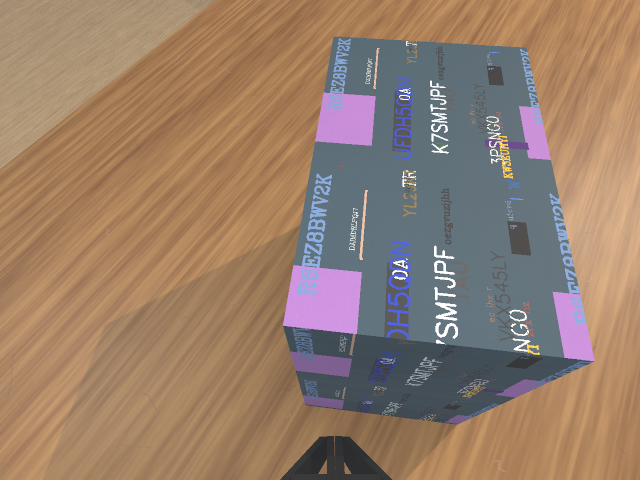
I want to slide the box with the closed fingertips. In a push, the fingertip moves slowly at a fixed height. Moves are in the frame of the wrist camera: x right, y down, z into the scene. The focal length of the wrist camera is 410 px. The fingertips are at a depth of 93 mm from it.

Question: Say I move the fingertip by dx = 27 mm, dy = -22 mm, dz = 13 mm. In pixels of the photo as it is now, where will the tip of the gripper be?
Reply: (435, 335)

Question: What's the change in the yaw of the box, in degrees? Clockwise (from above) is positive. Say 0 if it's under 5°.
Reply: -11

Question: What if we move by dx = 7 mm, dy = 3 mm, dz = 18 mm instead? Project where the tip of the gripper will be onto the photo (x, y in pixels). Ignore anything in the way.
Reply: (359, 424)

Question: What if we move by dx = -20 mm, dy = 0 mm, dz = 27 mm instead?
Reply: (262, 400)

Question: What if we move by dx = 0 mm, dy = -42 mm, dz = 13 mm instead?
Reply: (332, 260)

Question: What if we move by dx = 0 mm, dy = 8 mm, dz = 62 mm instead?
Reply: (328, 386)

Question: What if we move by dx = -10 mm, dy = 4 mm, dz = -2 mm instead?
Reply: (290, 469)

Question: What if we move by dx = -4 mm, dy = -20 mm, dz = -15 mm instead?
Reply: (317, 379)

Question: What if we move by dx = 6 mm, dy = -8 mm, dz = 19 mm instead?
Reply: (354, 382)

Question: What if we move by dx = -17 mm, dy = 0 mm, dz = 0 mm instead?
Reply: (260, 447)
